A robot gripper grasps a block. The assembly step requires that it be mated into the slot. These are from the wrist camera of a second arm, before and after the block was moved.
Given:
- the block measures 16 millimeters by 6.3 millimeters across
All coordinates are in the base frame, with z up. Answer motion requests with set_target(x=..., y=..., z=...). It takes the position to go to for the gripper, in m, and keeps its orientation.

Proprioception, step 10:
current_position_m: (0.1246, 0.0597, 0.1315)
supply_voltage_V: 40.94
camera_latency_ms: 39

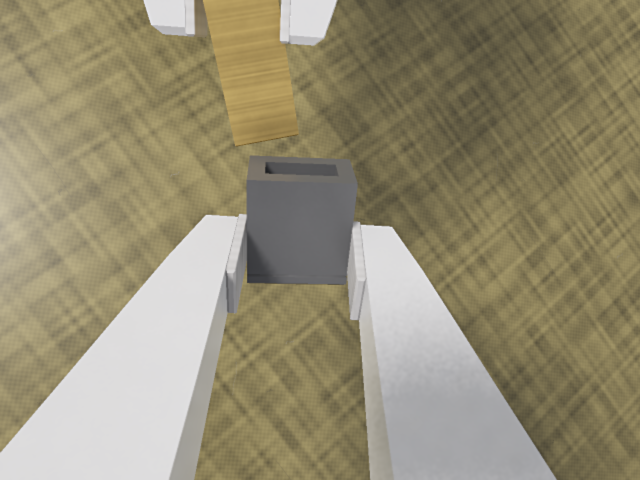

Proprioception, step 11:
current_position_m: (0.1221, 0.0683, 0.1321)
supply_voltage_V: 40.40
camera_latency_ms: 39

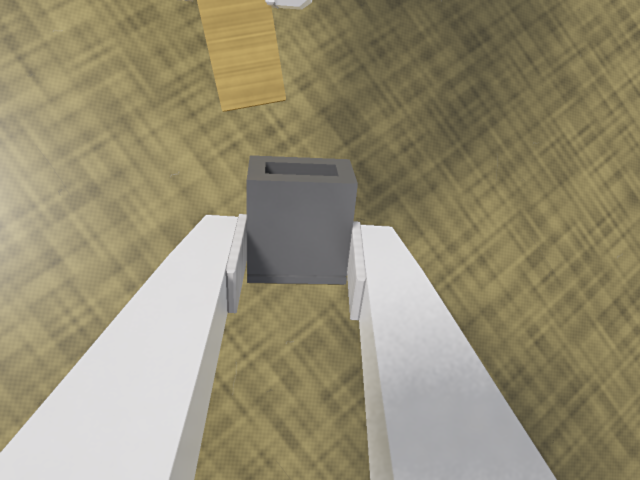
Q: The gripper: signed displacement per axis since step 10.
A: (-0.0025, 0.0086, 0.0006)
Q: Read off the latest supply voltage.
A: 40.40 V
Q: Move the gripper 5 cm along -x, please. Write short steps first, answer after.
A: Now at (0.1221, 0.0683, 0.1321)
Move by (-0.0500, 0.0000, 0.0000)
x: 0.1221 - 0.0500 = 0.0721
y: 0.0683 + 0.0000 = 0.0683
z: 0.1321 + 0.0000 = 0.1321
So: set_target(x=0.0721, y=0.0683, z=0.1321)
